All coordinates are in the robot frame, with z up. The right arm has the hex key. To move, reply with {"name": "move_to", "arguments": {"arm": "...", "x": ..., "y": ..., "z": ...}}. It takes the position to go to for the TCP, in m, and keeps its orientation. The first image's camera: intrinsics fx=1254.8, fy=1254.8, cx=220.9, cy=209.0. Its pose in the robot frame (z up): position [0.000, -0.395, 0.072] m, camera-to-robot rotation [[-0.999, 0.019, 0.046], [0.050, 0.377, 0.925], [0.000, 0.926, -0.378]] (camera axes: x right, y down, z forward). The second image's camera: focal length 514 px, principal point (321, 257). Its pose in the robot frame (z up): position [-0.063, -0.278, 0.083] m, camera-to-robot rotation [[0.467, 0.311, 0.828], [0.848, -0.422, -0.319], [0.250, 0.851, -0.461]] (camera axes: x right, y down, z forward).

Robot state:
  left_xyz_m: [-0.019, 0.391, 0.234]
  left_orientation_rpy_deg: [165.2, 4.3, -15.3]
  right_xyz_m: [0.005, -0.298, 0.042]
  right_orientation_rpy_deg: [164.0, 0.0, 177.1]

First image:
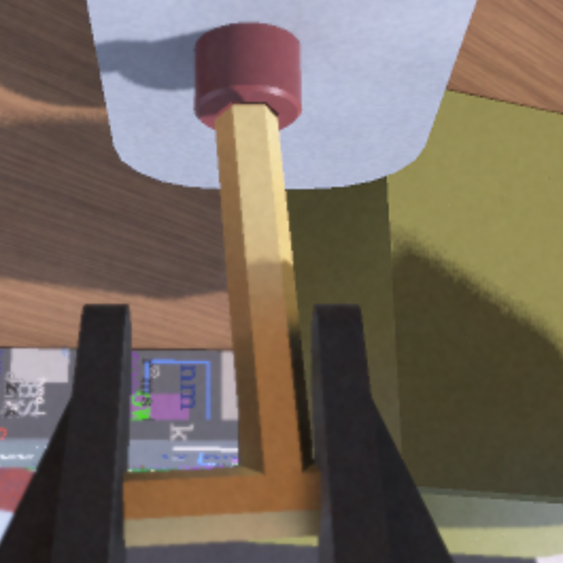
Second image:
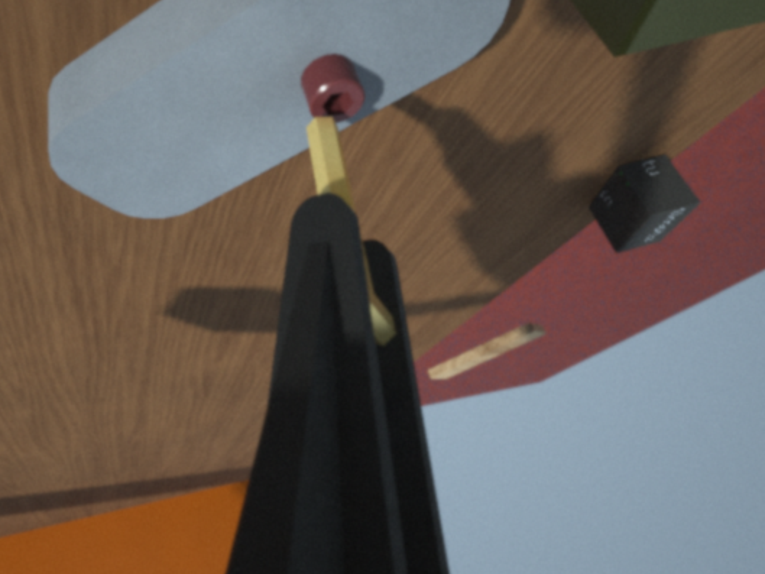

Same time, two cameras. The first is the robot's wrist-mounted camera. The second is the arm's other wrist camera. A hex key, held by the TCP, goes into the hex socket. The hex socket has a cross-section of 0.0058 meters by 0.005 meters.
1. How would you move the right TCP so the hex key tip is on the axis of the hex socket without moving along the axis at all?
{"name": "move_to", "arguments": {"arm": "right", "x": 0.005, "y": -0.294, "z": 0.042}}

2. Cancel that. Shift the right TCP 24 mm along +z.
{"name": "move_to", "arguments": {"arm": "right", "x": 0.005, "y": -0.298, "z": 0.066}}

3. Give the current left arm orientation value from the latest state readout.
[165.2, 4.3, -15.3]
